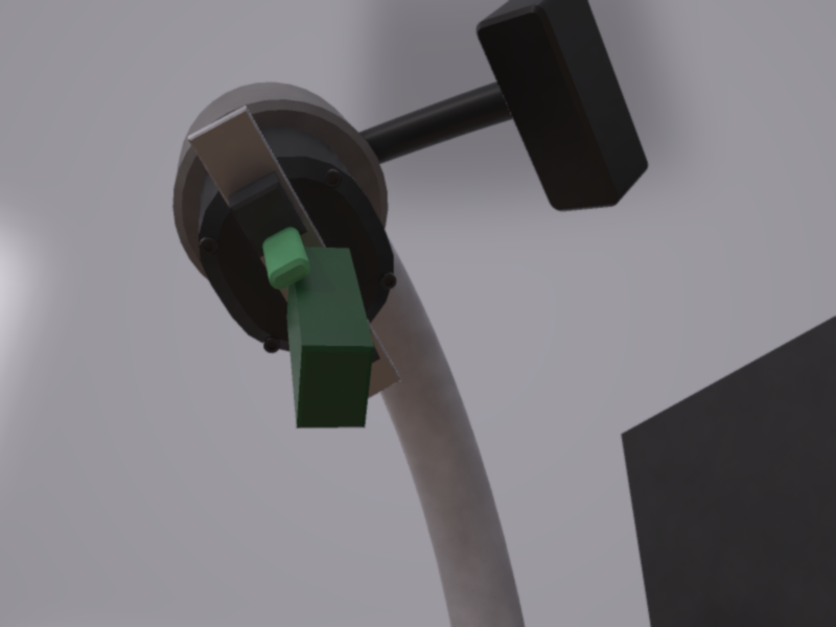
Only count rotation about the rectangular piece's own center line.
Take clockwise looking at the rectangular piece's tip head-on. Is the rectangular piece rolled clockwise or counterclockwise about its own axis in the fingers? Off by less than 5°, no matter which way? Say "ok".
clockwise

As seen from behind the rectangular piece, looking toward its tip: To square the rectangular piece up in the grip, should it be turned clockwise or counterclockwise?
clockwise
